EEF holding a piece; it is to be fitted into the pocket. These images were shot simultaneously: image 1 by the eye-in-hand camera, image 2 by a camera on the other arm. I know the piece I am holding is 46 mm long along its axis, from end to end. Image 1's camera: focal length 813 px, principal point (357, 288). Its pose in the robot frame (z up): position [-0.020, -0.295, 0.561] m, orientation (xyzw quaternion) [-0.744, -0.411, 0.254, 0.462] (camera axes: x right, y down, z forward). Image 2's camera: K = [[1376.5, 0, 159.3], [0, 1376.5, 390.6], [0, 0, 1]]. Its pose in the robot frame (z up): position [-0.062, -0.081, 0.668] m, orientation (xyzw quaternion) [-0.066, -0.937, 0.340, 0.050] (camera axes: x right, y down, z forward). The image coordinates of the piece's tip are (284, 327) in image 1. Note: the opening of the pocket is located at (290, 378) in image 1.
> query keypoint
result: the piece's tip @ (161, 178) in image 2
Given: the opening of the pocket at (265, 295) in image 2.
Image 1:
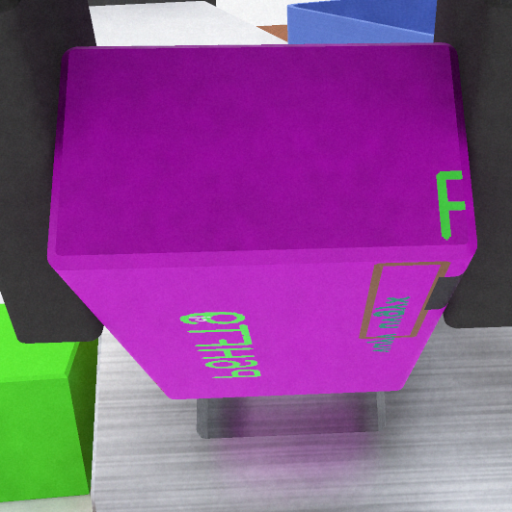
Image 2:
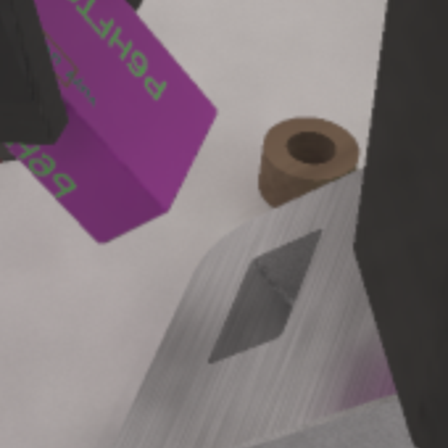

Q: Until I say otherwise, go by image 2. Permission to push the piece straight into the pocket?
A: Yes. It's lined up and straight, so guide it straight in.
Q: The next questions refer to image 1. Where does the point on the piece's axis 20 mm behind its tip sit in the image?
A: (278, 273)
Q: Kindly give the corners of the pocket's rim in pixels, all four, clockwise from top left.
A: (197, 327), (379, 320), (386, 430), (196, 439)
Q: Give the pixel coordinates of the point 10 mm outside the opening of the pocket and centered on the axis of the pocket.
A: (289, 363)
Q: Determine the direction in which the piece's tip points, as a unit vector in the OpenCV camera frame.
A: [-0.05, 0.31, 0.95]
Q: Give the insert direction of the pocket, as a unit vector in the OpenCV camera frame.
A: [-0.05, 0.31, 0.95]
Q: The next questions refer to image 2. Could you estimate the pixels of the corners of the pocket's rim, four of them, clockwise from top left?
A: (251, 258), (324, 226), (281, 337), (205, 366)
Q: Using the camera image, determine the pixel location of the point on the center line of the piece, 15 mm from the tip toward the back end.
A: (103, 114)
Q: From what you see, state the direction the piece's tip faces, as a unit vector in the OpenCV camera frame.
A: [0.64, 0.65, 0.41]
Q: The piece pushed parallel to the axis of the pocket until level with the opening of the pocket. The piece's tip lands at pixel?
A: (265, 295)
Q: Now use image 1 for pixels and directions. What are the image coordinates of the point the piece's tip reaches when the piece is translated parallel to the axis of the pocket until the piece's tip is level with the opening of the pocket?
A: (290, 378)
